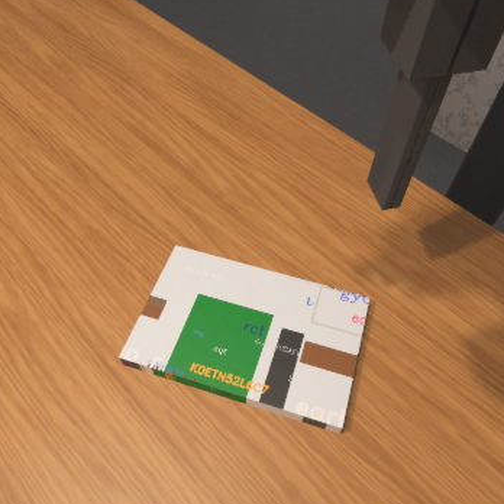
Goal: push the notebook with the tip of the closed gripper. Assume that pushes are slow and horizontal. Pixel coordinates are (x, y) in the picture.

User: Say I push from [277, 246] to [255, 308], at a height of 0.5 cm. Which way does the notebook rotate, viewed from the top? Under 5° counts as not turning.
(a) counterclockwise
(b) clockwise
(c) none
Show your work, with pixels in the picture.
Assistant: In the picture, it goes mostly down.
The center of mass is at [249, 330].
The push's line passes through the center of mass.
Pushing down, through the center of mass, slides it with almost no turn.
Answer: c
